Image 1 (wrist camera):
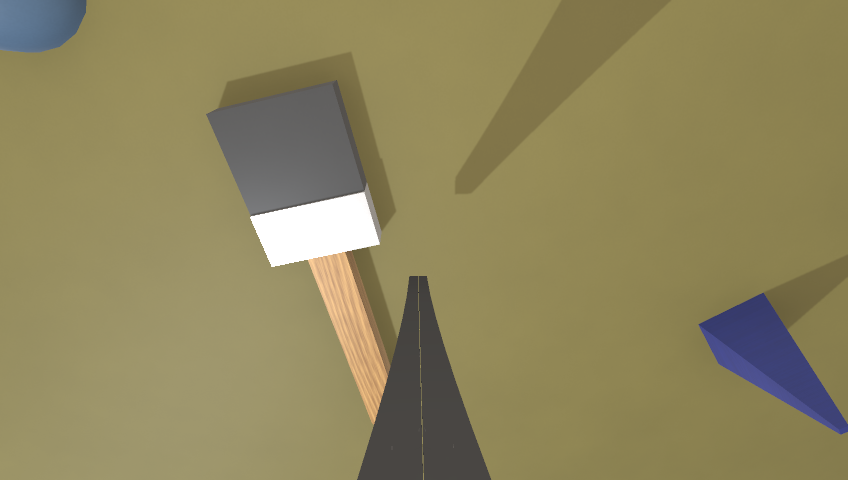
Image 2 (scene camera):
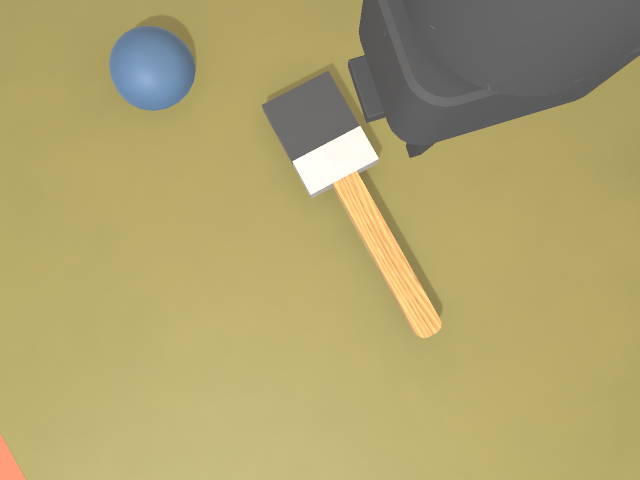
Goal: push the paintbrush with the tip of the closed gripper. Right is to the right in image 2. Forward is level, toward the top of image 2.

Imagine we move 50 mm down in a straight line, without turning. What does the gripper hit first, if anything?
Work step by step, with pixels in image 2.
Path of the gripper's tip: [412, 151] to [399, 172]
Height above the table: 34 mm to -15 mm
After 35 mm, a finger hits the table at [408, 169].
Answer: The table
